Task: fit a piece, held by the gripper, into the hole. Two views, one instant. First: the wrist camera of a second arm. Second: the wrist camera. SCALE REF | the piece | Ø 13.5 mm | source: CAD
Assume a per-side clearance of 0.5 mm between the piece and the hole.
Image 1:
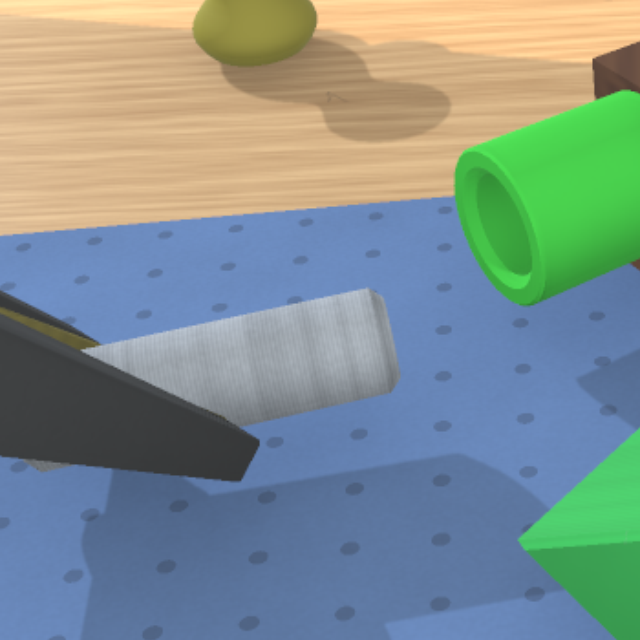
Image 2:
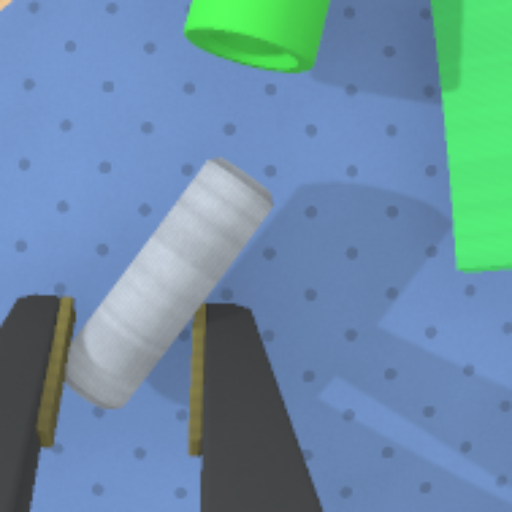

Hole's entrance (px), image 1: (496,228)
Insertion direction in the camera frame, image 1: [0.80, -0.34, 0.49]
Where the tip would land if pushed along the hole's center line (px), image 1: (521,282)
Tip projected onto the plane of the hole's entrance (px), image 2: (274,67)

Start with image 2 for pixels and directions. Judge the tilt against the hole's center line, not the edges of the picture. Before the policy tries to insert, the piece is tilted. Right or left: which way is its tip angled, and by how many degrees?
Right, 21 degrees

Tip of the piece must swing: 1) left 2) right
1
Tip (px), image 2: (246,175)
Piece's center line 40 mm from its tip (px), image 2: (105,364)
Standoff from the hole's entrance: 19 mm

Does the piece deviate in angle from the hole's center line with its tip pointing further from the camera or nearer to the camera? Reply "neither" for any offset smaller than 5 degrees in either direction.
neither

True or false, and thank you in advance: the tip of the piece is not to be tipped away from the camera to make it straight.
False
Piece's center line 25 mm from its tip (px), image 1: (191,382)
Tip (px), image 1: (391,337)
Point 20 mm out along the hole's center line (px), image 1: (361,283)

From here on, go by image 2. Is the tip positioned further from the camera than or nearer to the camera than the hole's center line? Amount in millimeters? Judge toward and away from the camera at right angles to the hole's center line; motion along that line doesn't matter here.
Further, 6 mm
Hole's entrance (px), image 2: (247,51)

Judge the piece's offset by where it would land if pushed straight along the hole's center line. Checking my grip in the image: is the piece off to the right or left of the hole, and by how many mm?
Right, 5 mm

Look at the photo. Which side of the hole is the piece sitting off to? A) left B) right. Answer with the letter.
B
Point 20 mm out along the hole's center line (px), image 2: (215,168)

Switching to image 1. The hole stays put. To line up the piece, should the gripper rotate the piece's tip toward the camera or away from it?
Rotate the tip 18° away from the camera.
